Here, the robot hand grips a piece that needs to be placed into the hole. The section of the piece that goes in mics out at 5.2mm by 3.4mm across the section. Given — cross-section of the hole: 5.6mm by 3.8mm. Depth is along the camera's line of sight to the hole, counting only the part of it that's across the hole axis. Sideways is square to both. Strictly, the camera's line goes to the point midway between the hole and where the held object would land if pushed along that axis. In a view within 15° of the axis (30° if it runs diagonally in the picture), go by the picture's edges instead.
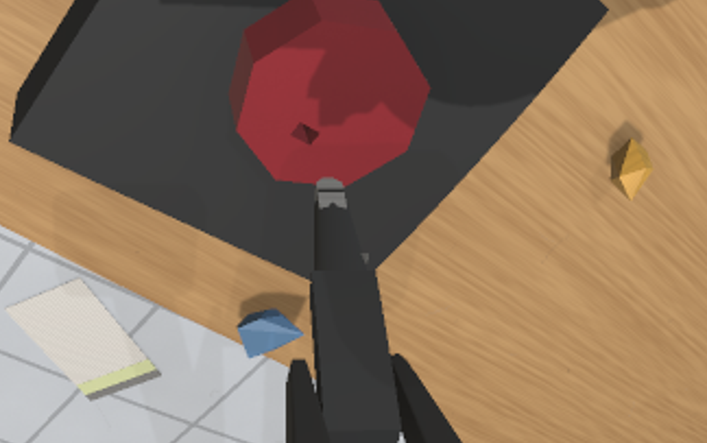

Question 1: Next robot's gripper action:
Swing the piece's back end 5° right and 5° to the far side, pivoting on its leading end. Turn it 35° clockwise, as seen from its back end. Shift the piece 1.4 mm left and 1.2 mm to the far side. Then guide it straight in.
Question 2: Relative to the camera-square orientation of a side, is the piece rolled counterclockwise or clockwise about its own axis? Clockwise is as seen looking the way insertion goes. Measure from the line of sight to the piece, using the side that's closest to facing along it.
clockwise
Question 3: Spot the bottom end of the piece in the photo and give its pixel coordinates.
(327, 181)
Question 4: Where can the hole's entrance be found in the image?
(305, 134)
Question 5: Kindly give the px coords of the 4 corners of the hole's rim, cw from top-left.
(300, 122), (320, 133), (309, 145), (289, 134)
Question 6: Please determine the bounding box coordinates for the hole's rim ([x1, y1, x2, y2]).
[289, 122, 320, 145]
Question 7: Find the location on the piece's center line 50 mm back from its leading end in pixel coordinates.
(352, 364)
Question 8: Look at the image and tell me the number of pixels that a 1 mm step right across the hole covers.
4.6
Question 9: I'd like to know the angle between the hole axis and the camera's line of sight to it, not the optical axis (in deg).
36°
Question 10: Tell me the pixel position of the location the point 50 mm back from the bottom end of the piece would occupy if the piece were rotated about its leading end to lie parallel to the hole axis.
(386, 374)
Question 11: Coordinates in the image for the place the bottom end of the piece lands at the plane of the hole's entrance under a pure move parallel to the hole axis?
(309, 127)
